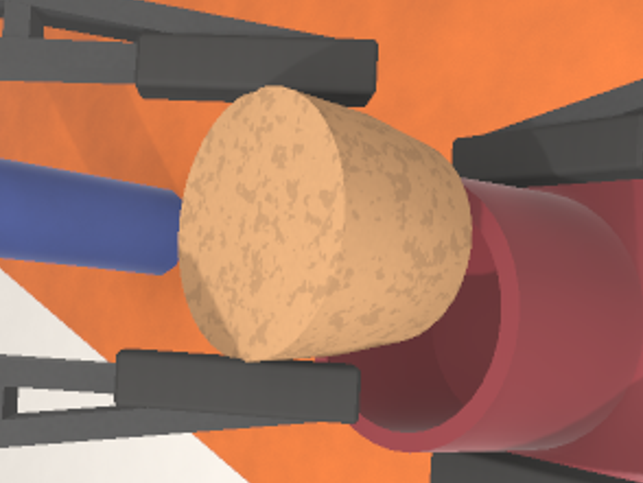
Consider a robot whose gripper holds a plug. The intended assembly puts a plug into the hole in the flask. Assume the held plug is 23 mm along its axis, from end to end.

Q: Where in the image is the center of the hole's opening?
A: (400, 310)
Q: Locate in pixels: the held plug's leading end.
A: (390, 241)
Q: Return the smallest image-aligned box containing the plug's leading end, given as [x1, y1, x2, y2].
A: [323, 140, 471, 342]
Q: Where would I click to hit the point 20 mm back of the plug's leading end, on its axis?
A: (270, 226)
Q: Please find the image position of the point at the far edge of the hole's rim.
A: (322, 299)
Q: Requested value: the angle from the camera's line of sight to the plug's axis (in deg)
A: 46°
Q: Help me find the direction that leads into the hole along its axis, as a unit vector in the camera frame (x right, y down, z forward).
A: [0.88, 0.08, 0.48]
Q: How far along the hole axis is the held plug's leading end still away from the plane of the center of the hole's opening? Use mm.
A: 2.6 mm
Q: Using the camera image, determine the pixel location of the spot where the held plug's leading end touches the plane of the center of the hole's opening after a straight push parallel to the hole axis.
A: (404, 242)
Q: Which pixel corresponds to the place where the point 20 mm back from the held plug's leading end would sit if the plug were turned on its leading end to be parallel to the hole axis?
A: (270, 226)
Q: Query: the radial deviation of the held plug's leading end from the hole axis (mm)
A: 9.2 mm
